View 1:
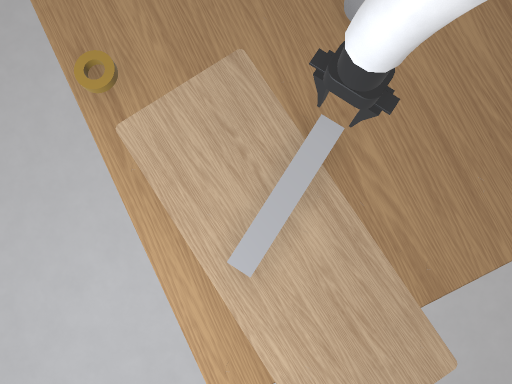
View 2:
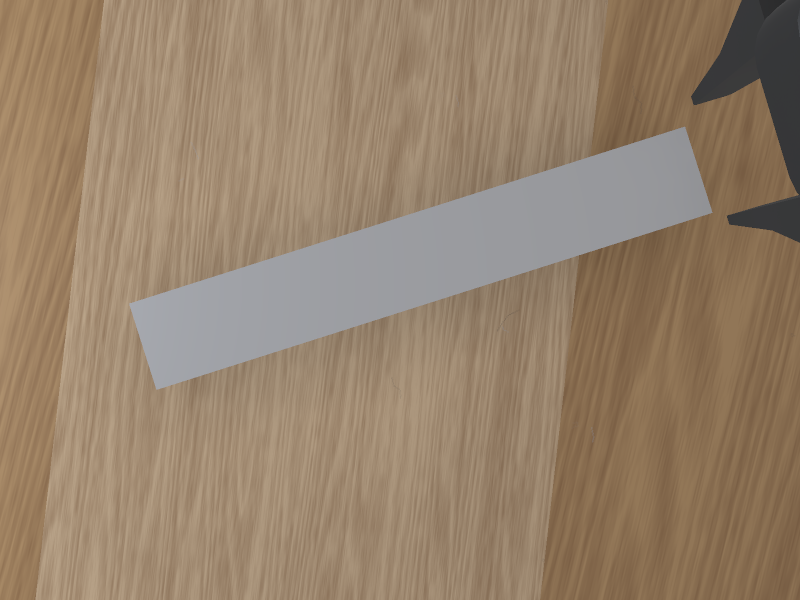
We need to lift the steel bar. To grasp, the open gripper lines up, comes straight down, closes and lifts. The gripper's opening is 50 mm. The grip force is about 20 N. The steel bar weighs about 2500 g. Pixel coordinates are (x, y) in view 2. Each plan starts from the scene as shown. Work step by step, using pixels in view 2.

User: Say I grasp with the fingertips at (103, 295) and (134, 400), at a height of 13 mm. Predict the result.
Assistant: Way in: clear.
Between the pads: nothing. They close 6 mm to the side of it.
Answer: The fingers miss it, and close on air.

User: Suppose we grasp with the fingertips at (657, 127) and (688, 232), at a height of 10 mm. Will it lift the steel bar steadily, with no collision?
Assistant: Way in: clear.
The fingers overlap it by 22 mm from their tips.
Width at the pads: 39 mm
Once gripped, the pads press on it head-on.
Weight: about 2500 g
Center of mass: (420, 259), 123 mm horizontally from the middle of where it's gripped
That's more twist than the pads can resist.
Answer: No.
